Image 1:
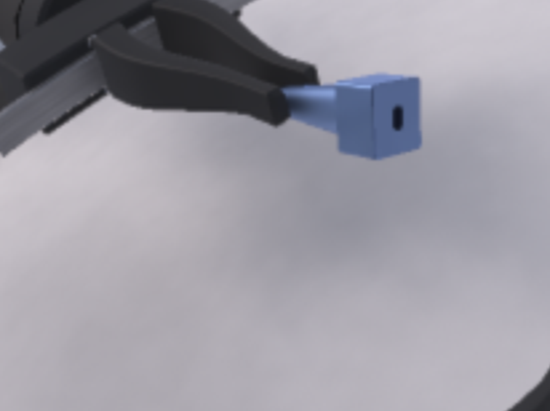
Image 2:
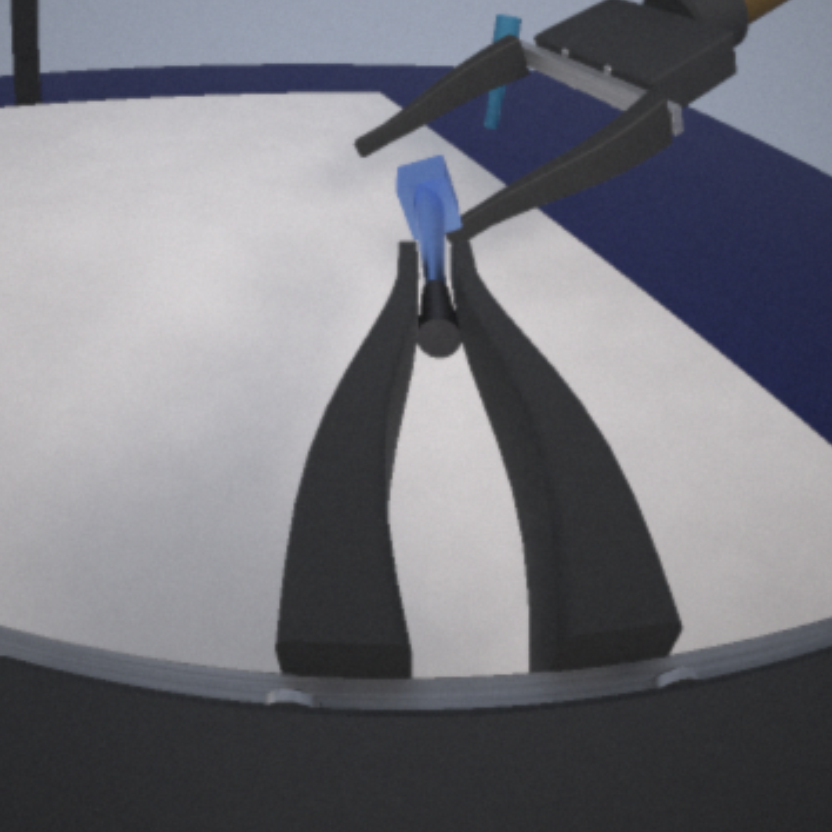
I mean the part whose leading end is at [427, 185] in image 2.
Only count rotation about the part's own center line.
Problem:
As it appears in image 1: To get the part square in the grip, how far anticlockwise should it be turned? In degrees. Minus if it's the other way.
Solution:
+18

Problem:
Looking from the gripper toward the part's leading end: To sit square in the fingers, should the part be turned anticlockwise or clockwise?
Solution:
clockwise

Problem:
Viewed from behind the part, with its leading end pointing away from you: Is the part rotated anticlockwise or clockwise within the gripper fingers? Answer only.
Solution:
anticlockwise
